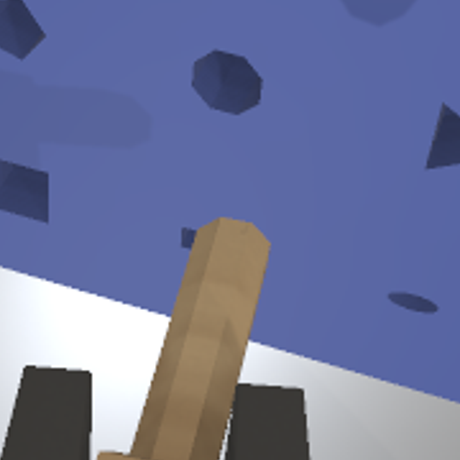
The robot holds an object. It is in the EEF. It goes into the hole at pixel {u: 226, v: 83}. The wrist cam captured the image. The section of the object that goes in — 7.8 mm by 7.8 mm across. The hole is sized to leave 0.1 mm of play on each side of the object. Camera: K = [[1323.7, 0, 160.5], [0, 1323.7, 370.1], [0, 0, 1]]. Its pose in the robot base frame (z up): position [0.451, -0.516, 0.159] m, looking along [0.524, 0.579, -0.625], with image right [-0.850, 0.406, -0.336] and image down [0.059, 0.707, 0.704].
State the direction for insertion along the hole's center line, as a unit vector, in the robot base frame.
[0.00, 0.00, -1.00]

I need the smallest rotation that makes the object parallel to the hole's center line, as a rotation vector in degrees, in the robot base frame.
[3, 6, 0]

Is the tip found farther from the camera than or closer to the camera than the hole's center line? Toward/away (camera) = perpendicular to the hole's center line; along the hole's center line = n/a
Farther

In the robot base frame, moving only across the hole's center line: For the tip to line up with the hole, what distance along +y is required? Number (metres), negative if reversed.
-0.0080

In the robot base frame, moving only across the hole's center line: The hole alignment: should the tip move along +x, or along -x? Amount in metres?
0.0041 m +x

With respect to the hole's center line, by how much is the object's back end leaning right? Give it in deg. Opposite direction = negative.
7

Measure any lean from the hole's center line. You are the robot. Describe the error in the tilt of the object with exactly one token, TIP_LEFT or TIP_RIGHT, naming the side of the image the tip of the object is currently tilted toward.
TIP_LEFT

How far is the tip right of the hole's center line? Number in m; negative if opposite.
0.0086

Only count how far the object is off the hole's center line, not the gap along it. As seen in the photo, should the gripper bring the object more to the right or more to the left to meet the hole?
It should bring it more to the left.
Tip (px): (232, 245)
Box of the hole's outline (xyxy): [192, 50, 262, 114]
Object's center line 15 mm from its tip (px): (204, 349)
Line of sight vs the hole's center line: 39°
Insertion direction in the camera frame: [0.34, -0.70, 0.62]
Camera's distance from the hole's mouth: 15.3 cm
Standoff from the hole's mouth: 0.0197 m
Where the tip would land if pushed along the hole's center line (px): (284, 135)
